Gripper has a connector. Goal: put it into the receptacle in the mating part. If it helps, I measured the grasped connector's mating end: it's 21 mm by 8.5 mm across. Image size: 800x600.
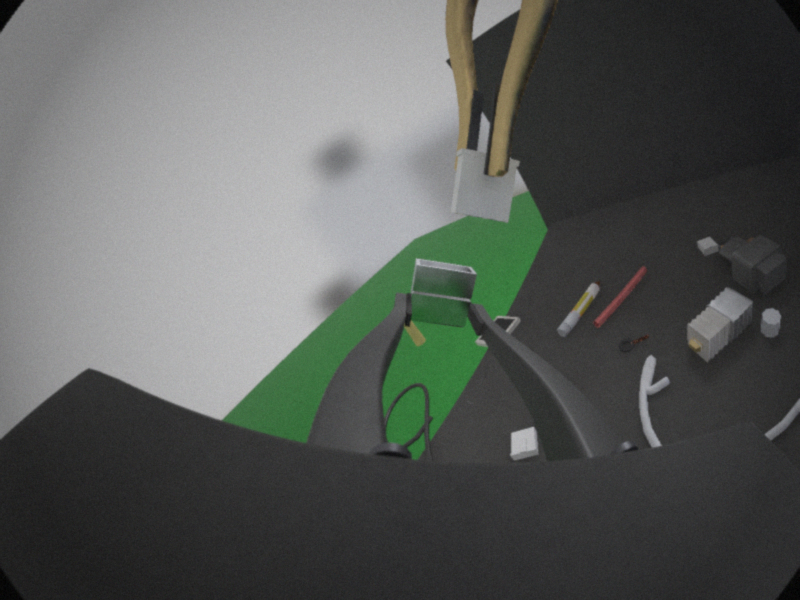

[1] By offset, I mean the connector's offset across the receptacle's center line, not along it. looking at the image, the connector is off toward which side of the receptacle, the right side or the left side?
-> the right side

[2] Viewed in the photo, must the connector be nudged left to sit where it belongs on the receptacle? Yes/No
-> Yes

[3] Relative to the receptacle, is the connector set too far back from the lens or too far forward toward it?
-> Too far forward toward the lens, 3.0 mm.

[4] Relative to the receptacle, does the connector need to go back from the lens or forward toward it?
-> Back from the lens, 3.0 mm.
